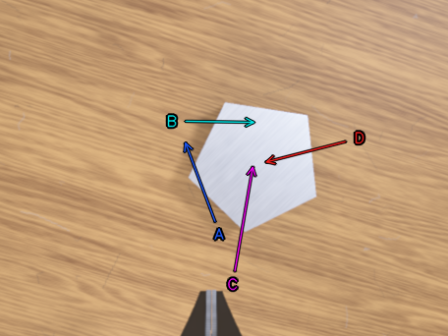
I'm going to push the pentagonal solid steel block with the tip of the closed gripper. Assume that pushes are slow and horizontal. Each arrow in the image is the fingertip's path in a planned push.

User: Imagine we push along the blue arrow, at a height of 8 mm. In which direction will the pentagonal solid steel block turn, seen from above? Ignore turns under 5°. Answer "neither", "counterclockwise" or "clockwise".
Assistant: clockwise
